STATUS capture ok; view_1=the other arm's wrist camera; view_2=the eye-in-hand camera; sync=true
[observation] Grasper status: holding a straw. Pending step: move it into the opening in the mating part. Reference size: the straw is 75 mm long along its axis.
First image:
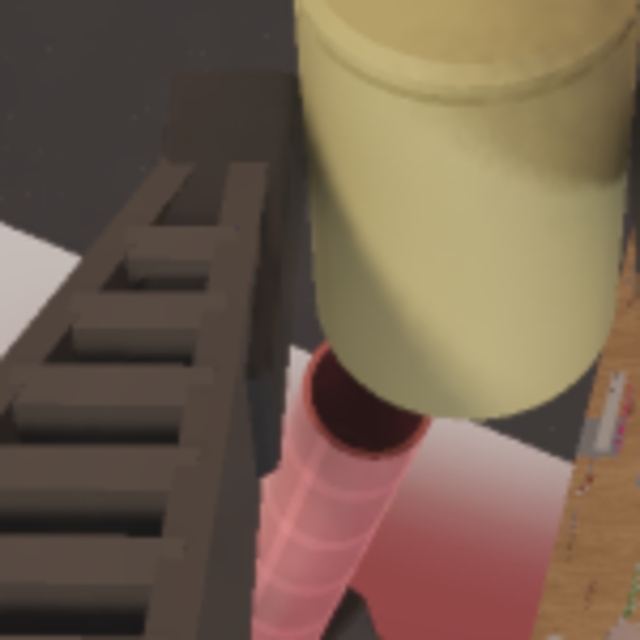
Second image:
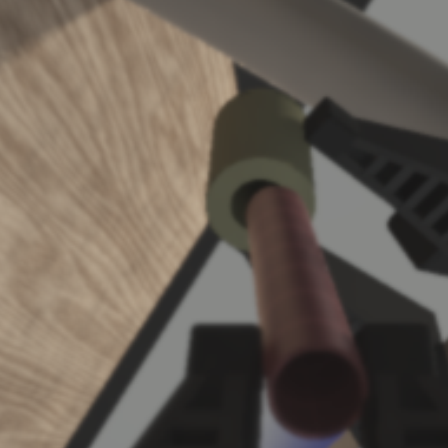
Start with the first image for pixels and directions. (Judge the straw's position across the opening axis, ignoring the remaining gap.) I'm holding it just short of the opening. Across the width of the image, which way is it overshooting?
To the left.

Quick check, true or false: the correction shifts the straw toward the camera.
True

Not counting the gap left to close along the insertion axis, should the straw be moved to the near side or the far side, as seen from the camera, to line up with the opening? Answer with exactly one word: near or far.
near

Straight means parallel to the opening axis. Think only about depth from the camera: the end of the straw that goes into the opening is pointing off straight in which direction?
Toward the camera

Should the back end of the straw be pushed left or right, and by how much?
Right, 13°
